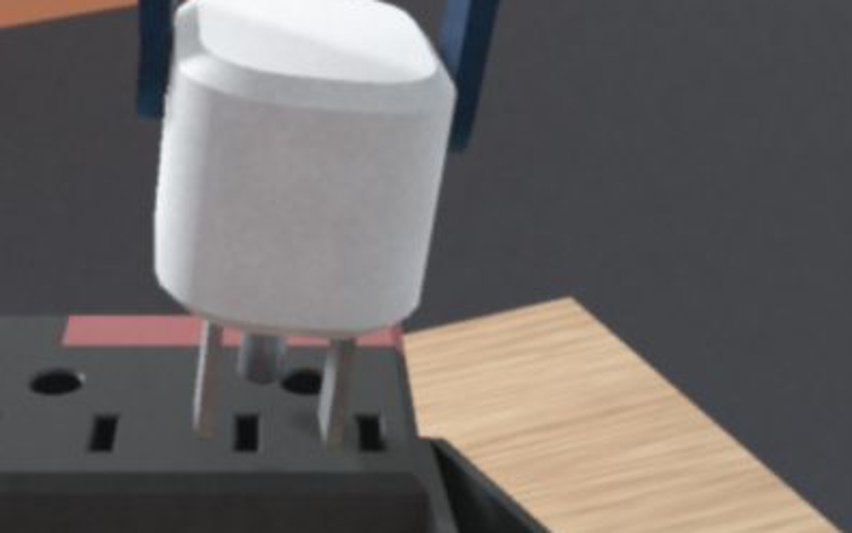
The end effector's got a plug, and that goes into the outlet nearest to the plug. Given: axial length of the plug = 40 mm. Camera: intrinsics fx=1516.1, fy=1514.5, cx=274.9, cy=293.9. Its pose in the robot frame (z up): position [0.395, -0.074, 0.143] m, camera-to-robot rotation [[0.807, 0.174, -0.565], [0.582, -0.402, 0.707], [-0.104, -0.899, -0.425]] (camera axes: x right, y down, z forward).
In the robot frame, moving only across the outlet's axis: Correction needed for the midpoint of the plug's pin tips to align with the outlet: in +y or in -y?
+y

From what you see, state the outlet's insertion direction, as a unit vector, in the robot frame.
[-0.08, -0.06, -0.99]

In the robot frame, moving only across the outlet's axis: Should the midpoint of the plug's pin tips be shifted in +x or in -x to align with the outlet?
+x

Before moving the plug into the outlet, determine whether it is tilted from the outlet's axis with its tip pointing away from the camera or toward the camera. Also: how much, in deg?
0 degrees

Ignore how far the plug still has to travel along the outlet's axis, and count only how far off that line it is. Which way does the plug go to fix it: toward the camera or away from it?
Away from the camera, 4.3 mm.

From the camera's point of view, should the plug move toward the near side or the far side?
Toward the far side.
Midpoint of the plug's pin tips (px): (262, 403)
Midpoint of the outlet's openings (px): (308, 407)
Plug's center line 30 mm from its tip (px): (299, 128)
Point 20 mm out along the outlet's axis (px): (309, 234)
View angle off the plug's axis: 61 degrees
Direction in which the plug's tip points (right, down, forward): [-0.12, 0.90, 0.43]
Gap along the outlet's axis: 3.0 mm
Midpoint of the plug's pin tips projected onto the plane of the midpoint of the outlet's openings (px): (262, 428)
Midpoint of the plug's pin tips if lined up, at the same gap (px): (308, 383)
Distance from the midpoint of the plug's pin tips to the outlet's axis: 6.5 mm
